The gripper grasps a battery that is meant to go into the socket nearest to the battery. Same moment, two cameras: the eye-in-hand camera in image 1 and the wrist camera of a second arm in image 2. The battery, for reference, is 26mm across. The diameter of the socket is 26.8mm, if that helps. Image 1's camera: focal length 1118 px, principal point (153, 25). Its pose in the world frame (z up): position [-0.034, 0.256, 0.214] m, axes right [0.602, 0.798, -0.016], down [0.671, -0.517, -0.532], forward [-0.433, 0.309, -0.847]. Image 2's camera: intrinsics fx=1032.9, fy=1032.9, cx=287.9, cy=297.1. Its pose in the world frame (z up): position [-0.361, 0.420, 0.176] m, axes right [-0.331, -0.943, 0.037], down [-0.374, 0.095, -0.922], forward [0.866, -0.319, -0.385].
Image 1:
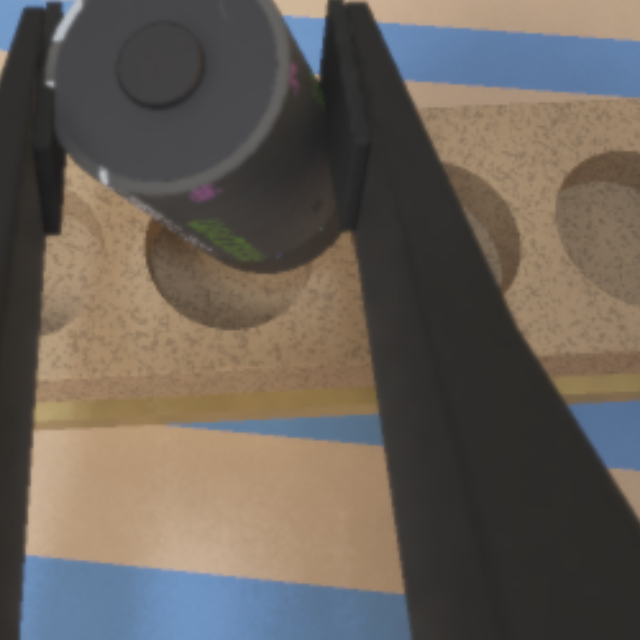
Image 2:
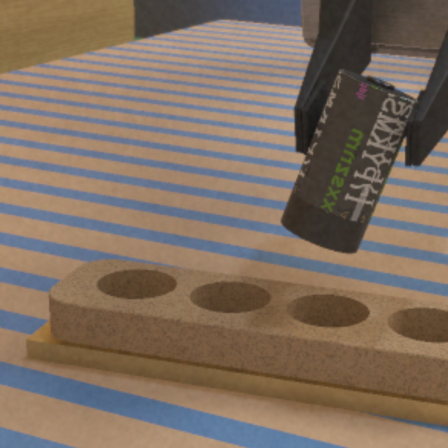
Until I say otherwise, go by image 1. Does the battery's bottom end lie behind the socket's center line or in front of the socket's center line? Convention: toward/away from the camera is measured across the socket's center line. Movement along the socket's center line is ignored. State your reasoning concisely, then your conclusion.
Image 1: lower end at (266, 180), socket at (228, 246)
Image 2: lower end at (318, 236), socket at (327, 310)
Let g be the gap along the axis, d the offset away from image 1's camera, and s the offset to the right in image 1
s ≈ 4.2 mm
In image 1 it looks 9.6 mm out along the axis: 0.36 g + 0.93 d - 0.03 s = 9.6
In image 2 it looks 22.8 mm out along the axis: 0.92 g - 0.36 d + 0.16 s = 22.8
Solving: g = 24.4 mm, d = 1.0 mm
Final answer: behind
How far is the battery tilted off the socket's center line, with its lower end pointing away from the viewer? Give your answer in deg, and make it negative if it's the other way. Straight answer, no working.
13
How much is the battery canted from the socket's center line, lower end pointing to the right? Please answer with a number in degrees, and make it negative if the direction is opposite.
14
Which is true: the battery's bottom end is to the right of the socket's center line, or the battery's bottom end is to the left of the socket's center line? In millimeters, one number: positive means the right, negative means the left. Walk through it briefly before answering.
Lower end at (266, 180), socket at (228, 246)
Gap along the axis ≈ 24.5 mm
Pushed straight in, it lands at (255, 244)
Its miss has a component of 26.3 px to the right
Scale that way ≈ 6.34 px/mm
Offset = 26.3 / 6.34 = 4.1 mm
Final answer: 4.1
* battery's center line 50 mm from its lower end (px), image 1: (162, 67)
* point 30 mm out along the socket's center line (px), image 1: (237, 166)
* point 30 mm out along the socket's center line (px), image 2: (332, 221)
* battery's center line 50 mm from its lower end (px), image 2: (379, 85)
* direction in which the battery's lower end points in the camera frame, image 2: [-0.36, 0.89, 0.28]
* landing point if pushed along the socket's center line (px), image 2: (315, 308)
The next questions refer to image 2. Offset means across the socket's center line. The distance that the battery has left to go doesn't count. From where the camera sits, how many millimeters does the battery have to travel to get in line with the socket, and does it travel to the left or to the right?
4.2 mm, to the right
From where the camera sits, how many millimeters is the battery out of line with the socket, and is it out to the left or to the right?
4.2 mm, to the left
